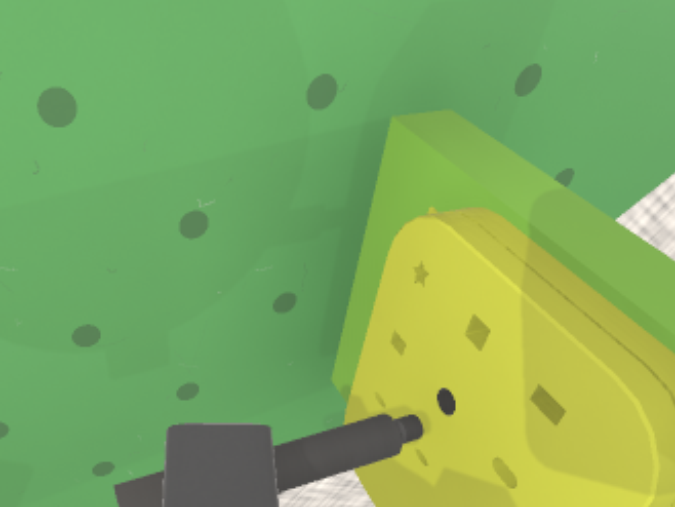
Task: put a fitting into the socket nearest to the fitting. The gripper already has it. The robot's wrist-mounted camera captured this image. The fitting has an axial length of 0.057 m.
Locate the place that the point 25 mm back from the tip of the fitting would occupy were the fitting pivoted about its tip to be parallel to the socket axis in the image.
(295, 459)
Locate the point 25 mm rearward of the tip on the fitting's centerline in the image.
(296, 463)
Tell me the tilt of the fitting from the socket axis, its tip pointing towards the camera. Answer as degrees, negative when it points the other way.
+1
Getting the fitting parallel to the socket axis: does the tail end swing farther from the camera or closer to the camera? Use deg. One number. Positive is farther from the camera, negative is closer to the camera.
-1
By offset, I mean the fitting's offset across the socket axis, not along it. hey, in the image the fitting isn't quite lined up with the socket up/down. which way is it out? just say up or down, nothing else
down
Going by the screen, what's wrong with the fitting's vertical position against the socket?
It's low
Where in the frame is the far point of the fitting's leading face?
(409, 427)
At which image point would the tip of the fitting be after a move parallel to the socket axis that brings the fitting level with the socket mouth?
(436, 420)
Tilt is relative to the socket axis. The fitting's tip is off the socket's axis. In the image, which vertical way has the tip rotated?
Up
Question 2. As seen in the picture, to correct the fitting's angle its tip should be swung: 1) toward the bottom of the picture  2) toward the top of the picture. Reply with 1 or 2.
1
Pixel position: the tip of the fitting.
(415, 426)
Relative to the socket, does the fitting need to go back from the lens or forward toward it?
Forward toward the lens, 5 mm.
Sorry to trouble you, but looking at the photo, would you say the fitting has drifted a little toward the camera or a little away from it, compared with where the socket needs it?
away
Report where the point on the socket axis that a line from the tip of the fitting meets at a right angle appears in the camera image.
(425, 407)
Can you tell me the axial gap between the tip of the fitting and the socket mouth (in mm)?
4 mm
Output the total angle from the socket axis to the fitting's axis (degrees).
2 deg
